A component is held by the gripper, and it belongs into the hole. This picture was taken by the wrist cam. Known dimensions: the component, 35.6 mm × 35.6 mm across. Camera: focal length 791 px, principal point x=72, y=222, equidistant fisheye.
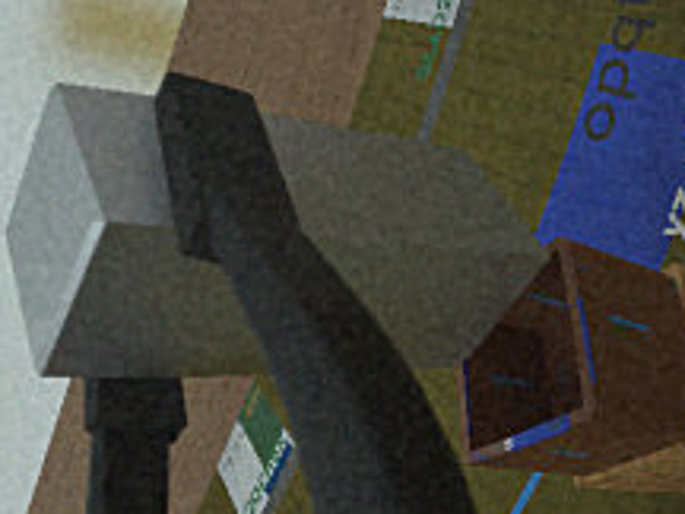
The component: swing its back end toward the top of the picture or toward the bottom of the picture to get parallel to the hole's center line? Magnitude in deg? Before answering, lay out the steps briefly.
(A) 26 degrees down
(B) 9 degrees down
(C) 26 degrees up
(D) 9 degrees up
Tip at x=468, y=257
50 mm back along its center line: x=300, y=246
If it were straight, that would be at x=285, y=206
The difference has a component of 36.8 px toward the bottom of the picture
At about 5.0 px/mm, that's 36.8 / 5.0 = 7.4 mm
Its back end leans asin(7.4 / 50) = 9° that way, so its tip points toward the top of the picture
Answer: D
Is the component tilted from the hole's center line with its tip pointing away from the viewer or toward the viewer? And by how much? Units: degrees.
away, 10 degrees
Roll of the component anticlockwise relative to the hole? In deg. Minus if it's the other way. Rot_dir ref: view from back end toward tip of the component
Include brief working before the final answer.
Across its tip, its midline runs from x=431, y=306 to x=507, y=204
Matched to the hole, that would run from x=422, y=286 to x=518, y=225
So it's rolled about 20° anticlockwise
Answer: 20
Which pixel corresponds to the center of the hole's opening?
x=515, y=355
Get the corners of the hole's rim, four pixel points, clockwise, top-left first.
x=457, y=312, x=557, y=249, x=584, y=406, x=469, y=452
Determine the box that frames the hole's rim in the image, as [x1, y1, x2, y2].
[457, 249, 584, 452]
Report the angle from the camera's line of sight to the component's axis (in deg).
41 degrees
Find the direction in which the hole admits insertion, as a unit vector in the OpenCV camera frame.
[0.96, 0.23, 0.18]
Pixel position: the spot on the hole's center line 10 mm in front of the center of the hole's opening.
x=487, y=349
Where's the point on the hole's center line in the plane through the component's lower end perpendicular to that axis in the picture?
x=444, y=339
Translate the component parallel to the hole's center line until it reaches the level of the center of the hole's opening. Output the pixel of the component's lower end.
x=537, y=278
